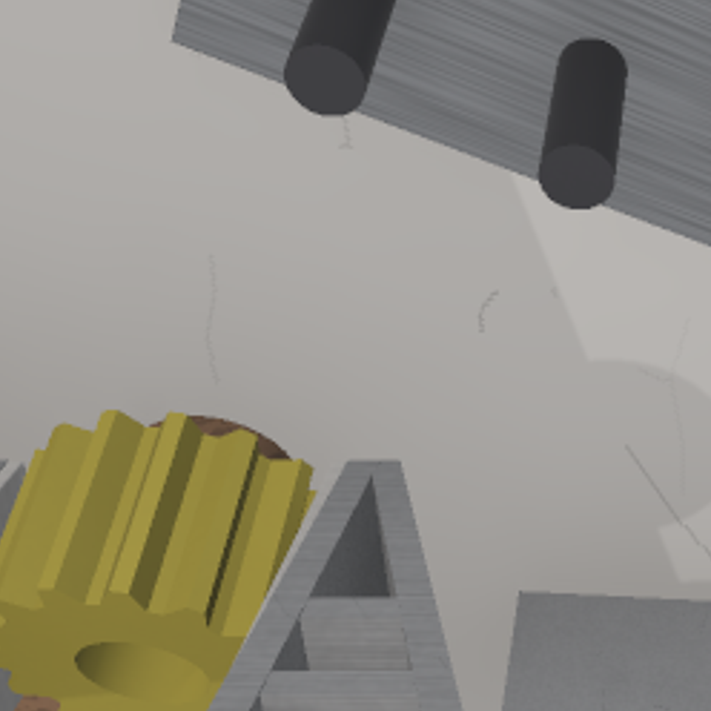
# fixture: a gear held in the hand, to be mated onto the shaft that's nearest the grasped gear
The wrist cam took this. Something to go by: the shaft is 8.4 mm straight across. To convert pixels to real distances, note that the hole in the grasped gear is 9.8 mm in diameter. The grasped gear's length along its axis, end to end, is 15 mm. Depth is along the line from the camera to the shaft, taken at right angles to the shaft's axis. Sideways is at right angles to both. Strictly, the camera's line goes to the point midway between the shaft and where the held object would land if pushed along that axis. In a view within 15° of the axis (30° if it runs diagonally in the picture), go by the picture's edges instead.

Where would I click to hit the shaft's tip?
(324, 81)
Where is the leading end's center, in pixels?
(196, 503)
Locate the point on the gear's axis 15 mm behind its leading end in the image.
(145, 668)
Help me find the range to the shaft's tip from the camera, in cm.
17.8 cm
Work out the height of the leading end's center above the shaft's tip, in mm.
58 mm
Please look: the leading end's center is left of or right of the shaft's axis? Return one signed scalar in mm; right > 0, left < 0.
2
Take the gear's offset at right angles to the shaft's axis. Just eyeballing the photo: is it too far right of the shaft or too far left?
It's too far right.
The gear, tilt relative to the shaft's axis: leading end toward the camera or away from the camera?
toward
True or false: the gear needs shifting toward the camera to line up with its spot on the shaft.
True
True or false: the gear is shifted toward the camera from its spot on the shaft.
False
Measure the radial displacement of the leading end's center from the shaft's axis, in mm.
4 mm
